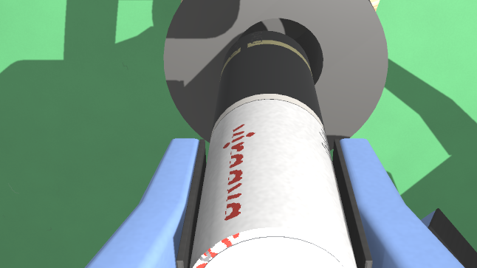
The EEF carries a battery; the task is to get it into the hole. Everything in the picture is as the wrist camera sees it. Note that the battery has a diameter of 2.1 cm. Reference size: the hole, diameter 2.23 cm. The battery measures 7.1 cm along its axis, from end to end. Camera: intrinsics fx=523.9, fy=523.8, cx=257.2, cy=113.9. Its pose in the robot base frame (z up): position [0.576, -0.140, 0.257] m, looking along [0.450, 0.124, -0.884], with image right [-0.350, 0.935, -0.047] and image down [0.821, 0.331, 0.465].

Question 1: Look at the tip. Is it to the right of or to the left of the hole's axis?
left

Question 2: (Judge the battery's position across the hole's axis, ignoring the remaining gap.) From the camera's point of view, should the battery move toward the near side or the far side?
Toward the near side.

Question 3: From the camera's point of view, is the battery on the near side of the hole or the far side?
The far side.

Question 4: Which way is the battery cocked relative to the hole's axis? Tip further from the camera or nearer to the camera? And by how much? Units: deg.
further, 0.6 deg

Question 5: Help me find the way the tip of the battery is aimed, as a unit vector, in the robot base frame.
[0.02, -0.04, -1.00]

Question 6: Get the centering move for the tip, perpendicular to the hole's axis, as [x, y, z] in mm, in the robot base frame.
[-1.8, 2.2, 0.0]

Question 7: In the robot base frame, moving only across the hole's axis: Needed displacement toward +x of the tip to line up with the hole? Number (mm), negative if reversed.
-2

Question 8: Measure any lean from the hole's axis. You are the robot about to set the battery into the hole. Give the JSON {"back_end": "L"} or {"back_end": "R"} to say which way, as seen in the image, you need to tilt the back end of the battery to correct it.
{"back_end": "L"}
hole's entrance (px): [277, 62]
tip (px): [266, 72]
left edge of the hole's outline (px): [232, 59]
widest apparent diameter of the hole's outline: 91 px
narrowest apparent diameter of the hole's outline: 84 px
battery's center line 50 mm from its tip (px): [270, 198]
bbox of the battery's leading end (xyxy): [222, 30, 309, 111]
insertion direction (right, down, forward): [0.05, -0.46, 0.88]
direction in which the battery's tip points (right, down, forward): [0.00, -0.46, 0.89]
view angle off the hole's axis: 22.0 deg
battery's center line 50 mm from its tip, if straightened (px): [255, 200]
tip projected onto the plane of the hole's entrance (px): [266, 65]
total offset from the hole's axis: 3 mm
